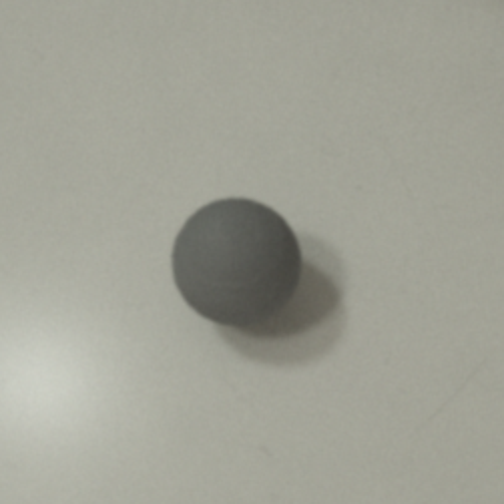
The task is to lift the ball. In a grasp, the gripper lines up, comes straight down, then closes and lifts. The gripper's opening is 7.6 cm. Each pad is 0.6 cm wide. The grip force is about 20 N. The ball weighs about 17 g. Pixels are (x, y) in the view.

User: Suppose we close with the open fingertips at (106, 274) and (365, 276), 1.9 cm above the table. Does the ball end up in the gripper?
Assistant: Yes.
